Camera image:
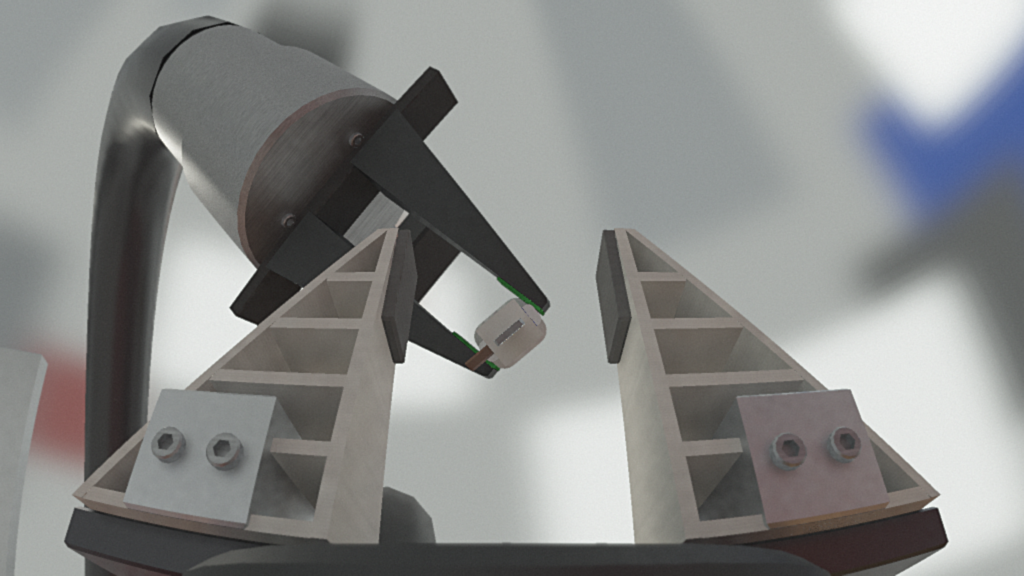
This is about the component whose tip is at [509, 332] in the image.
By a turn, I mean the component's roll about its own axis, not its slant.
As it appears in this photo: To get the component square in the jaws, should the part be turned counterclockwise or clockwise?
counterclockwise
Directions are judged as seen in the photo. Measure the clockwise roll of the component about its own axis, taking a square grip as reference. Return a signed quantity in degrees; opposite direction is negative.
11
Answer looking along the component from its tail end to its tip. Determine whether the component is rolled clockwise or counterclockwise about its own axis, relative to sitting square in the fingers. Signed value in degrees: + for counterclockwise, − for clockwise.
11
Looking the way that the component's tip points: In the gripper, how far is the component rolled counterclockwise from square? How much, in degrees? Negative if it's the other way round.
11
